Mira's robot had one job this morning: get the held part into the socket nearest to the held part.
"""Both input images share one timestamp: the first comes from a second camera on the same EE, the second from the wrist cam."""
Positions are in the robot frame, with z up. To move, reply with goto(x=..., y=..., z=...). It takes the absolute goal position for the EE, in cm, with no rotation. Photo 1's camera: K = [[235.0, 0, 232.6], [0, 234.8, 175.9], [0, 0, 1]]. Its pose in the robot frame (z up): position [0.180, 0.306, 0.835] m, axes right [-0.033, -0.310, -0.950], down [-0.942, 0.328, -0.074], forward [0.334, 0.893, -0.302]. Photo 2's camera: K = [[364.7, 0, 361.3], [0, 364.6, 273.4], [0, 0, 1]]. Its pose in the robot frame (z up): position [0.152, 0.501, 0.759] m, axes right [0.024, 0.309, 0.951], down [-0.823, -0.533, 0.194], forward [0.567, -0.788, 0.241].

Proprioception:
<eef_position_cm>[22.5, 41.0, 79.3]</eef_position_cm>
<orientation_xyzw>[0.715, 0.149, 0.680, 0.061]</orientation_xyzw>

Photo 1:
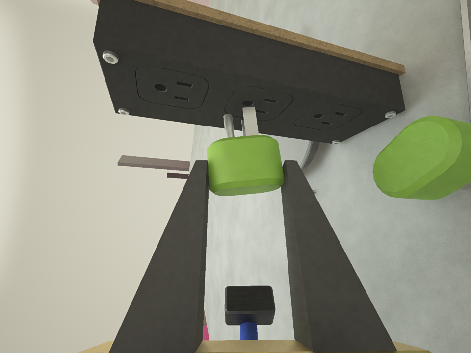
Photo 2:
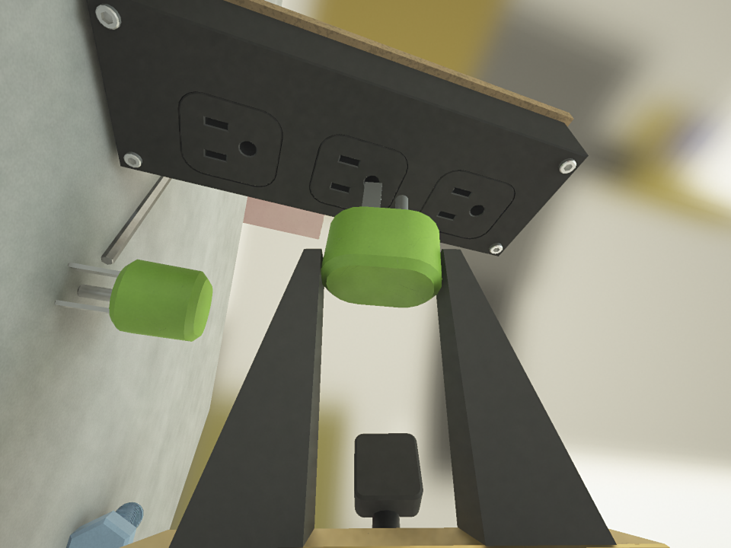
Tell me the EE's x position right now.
22.5

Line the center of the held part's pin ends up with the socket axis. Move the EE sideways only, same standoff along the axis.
goto(x=22.5, y=41.0, z=78.1)

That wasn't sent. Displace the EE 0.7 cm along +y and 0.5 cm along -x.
goto(x=22.0, y=41.7, z=79.3)
